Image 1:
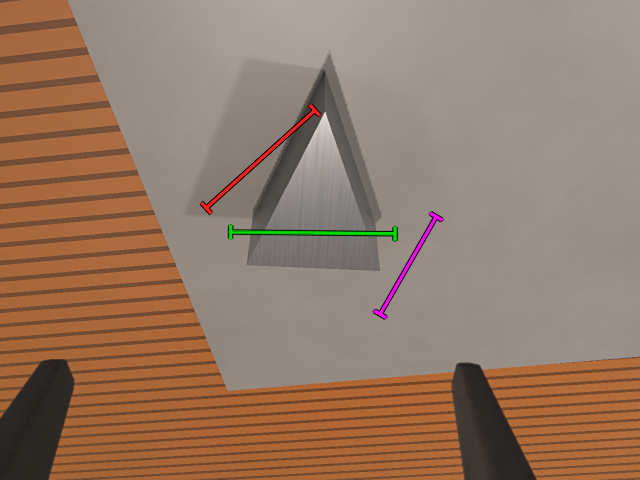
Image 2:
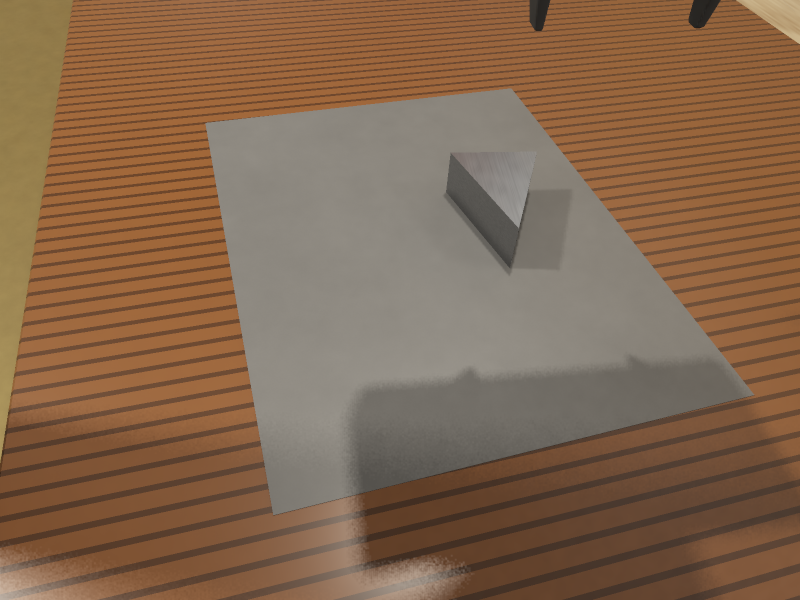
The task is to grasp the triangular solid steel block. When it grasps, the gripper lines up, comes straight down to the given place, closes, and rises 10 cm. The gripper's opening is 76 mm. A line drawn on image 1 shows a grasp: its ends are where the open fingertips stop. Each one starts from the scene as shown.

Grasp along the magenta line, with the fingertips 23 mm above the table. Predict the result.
The fingers miss it, and close on air.

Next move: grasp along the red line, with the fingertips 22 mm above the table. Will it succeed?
No.
